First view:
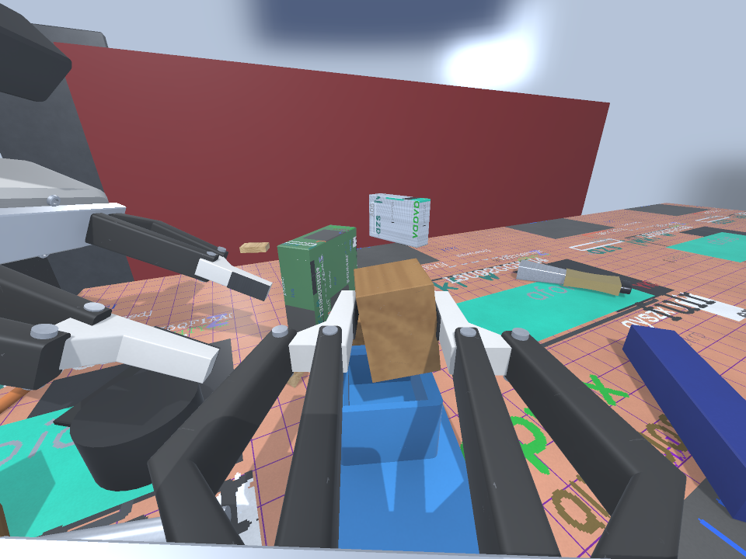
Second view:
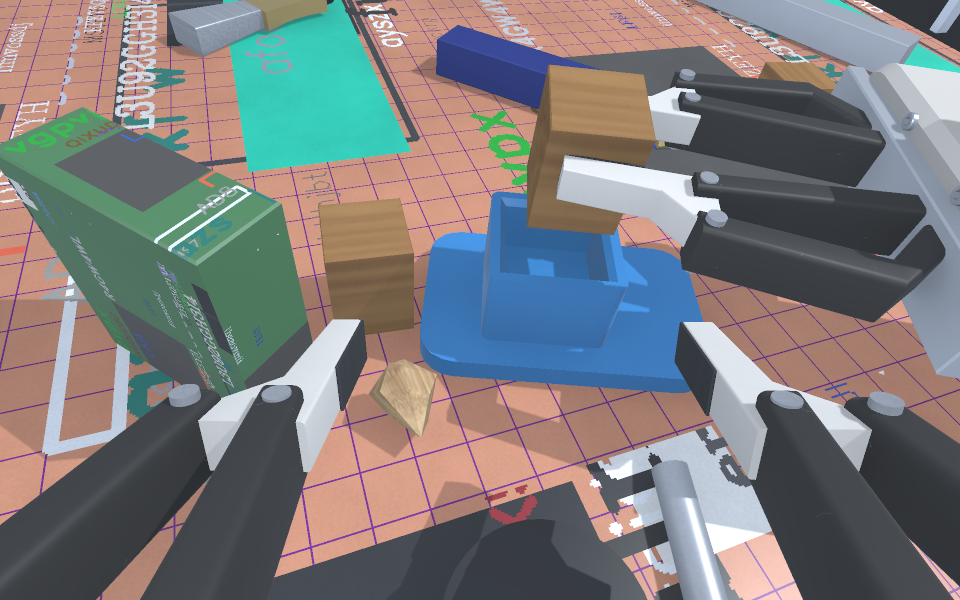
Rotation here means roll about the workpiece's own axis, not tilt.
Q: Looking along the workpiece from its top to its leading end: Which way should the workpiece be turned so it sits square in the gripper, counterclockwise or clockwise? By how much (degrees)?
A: Clockwise, 6.9°
